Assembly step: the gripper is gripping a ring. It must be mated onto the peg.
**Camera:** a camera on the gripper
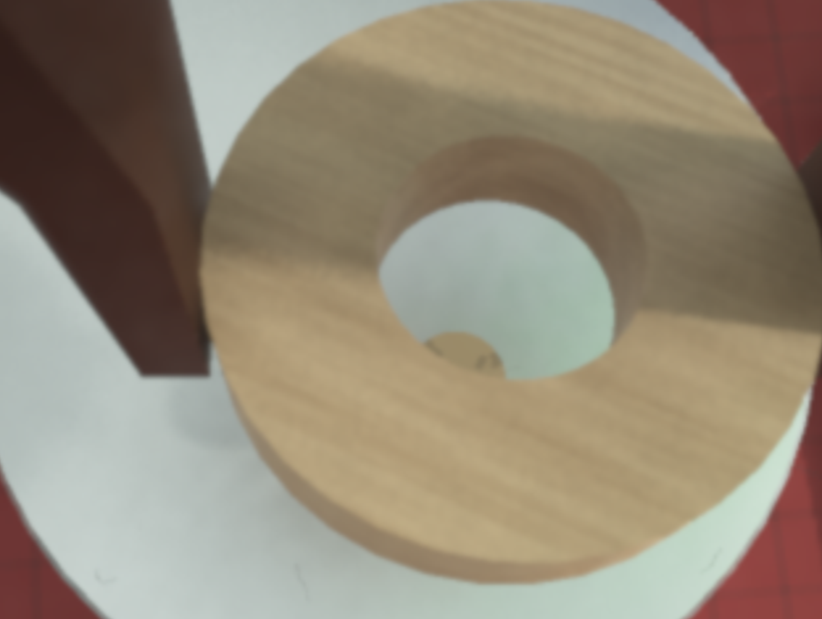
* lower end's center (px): [492, 307]
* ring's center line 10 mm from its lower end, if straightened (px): [512, 276]

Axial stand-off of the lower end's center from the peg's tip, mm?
Hard to tell from nearly end-on: about 27 to 41 mm. A side view would help.
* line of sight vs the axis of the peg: 13°
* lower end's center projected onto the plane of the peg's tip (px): [449, 378]

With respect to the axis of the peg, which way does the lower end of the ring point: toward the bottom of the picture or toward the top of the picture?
down

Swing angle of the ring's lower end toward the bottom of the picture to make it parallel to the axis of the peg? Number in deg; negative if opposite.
-9
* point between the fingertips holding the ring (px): [495, 291]
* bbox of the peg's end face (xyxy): [406, 331, 506, 429]
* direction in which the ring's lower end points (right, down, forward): [0.00, 0.33, 0.94]
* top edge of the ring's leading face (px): [479, 75]
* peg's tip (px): [456, 379]
